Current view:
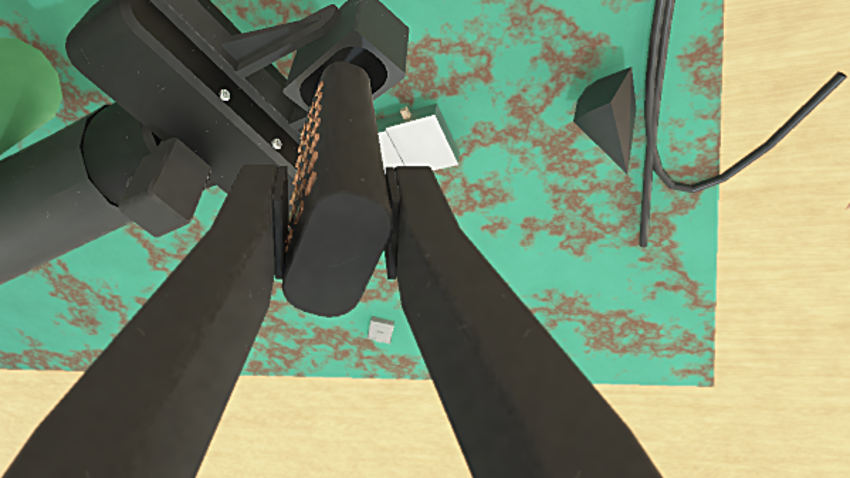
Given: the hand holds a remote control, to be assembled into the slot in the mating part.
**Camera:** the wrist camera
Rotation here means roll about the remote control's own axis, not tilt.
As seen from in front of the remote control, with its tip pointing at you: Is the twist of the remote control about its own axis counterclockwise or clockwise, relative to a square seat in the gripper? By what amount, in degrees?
19.8° counterclockwise
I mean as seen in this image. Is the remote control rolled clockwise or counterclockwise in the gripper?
clockwise
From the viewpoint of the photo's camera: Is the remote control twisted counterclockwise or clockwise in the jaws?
clockwise
